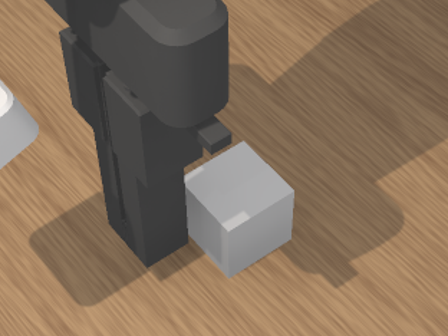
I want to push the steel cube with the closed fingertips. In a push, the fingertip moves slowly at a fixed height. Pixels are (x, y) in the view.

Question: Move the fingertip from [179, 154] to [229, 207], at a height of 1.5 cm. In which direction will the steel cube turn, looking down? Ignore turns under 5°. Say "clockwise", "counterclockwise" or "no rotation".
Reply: no rotation
